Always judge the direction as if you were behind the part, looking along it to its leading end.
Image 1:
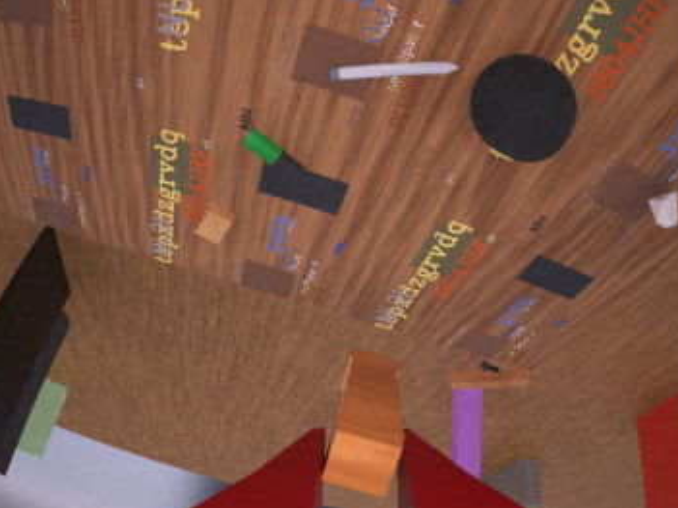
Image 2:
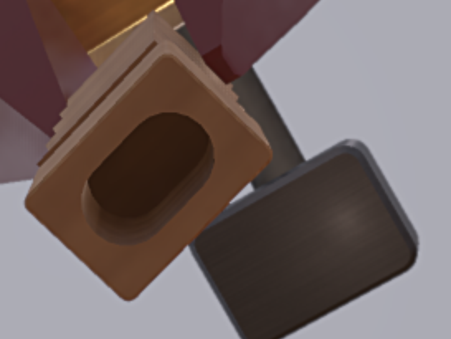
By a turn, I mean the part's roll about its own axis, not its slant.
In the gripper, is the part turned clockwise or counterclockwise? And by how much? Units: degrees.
Clockwise, 15 deg
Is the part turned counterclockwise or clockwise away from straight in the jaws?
Clockwise
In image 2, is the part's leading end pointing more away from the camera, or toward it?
Toward
